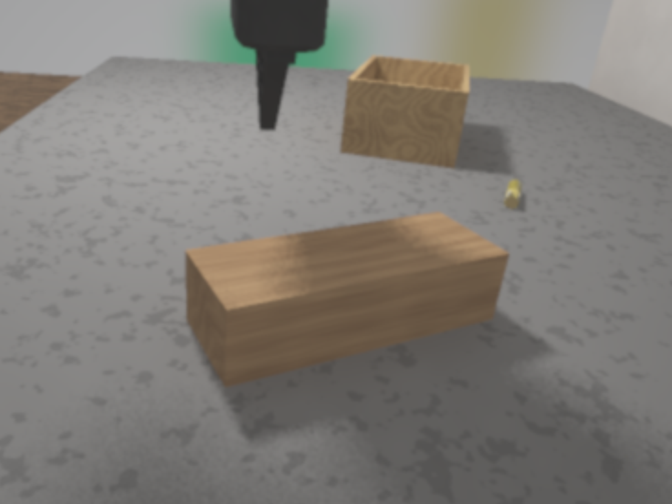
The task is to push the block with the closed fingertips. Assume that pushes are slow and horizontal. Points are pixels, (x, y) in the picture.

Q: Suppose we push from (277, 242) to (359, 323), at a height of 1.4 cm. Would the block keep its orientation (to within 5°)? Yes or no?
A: No
